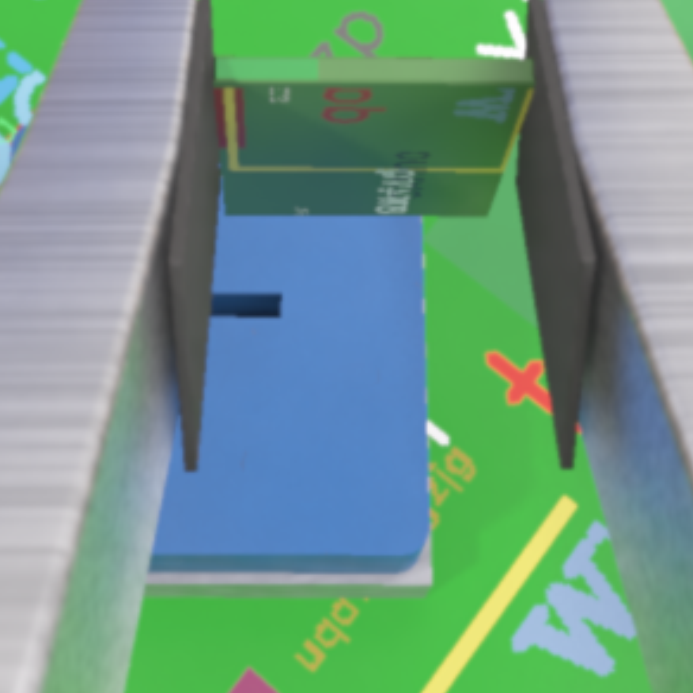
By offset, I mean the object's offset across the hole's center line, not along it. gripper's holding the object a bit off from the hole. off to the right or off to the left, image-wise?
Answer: to the right
